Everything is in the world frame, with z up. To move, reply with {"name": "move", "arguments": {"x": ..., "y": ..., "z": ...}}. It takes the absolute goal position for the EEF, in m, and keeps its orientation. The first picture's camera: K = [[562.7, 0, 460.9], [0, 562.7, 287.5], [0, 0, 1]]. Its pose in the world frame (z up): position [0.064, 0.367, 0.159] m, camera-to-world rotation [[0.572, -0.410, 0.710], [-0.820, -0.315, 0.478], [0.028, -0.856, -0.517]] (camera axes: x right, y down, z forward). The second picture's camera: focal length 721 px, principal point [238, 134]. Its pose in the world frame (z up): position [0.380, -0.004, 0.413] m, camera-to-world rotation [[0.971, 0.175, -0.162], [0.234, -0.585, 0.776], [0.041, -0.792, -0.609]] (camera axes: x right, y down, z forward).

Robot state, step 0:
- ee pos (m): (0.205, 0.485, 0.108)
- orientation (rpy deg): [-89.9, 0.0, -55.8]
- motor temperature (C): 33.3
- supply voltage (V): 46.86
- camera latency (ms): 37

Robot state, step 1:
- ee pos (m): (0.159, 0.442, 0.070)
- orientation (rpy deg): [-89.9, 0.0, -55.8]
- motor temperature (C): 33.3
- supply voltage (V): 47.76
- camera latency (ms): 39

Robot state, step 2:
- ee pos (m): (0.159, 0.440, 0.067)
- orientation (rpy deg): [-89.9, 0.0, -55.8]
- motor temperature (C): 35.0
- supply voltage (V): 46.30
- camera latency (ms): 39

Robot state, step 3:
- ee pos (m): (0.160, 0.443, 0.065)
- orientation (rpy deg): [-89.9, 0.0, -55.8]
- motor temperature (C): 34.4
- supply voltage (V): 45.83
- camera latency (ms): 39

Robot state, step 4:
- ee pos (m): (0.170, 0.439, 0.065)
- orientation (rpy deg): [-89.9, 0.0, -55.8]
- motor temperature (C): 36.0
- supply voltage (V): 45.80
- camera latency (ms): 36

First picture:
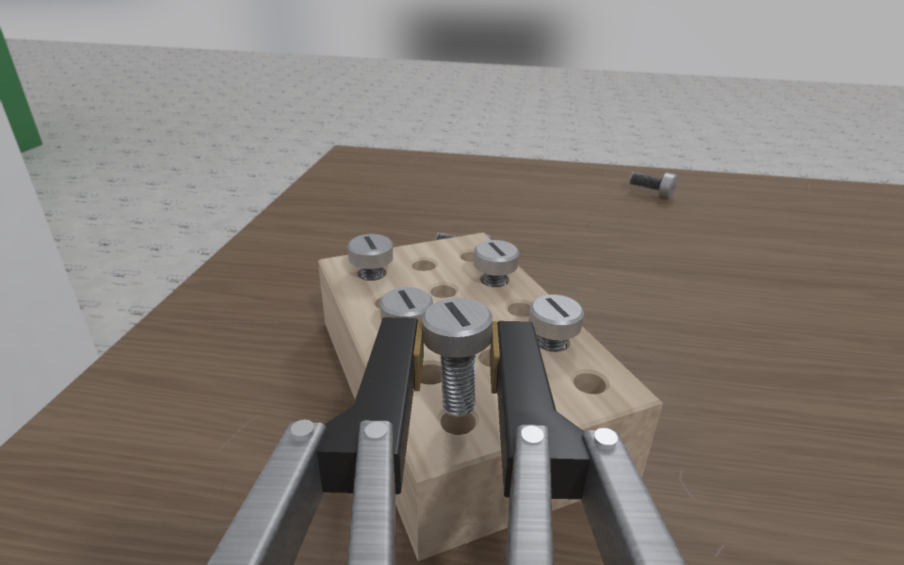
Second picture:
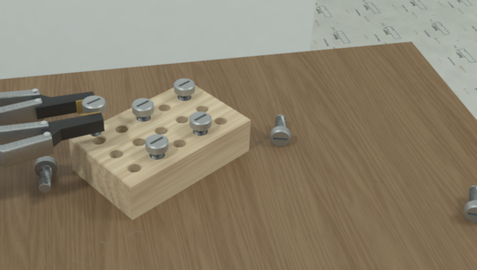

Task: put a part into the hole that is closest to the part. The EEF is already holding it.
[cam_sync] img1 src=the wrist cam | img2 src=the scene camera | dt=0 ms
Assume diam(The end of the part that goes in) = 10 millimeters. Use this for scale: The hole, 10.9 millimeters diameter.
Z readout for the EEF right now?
0.065 m
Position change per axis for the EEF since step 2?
(0.011, -0.001, -0.002)
